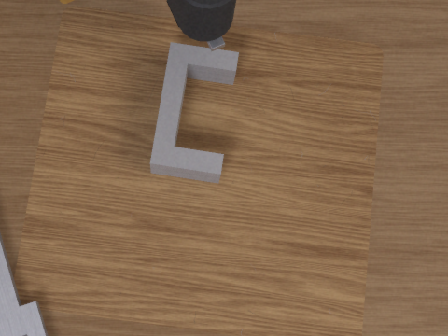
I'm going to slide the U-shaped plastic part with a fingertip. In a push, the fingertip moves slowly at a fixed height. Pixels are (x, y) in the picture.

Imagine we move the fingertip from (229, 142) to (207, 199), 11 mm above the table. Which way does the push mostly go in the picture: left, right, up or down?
down

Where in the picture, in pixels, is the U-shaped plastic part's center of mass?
(185, 111)

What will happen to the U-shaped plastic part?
It slides, and turns clockwise by about 25° (seen from above).
